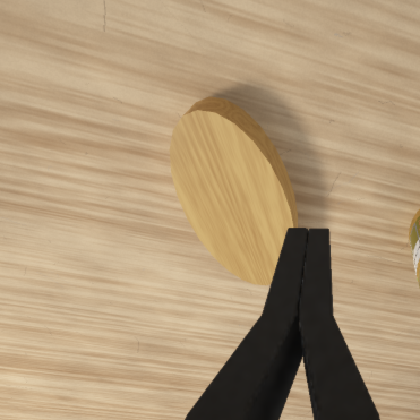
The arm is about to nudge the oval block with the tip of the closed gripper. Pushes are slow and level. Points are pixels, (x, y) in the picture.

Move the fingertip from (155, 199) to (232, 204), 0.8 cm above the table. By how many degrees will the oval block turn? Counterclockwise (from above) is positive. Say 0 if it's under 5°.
0
